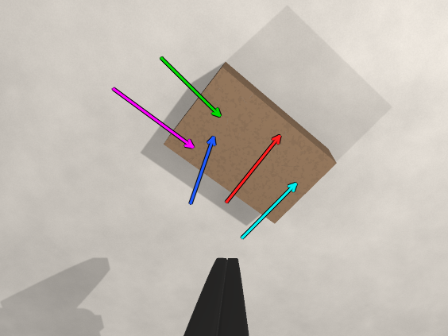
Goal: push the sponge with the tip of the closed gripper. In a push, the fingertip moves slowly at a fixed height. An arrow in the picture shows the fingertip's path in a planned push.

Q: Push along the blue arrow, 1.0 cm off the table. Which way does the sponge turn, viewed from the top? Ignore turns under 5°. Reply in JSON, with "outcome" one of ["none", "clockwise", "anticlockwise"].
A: {"outcome": "clockwise"}

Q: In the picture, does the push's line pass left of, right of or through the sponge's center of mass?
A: Left of it

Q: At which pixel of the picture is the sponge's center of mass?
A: [251, 146]

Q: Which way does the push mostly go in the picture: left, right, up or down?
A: up

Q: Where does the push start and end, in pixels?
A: From [190, 203] to [213, 137]
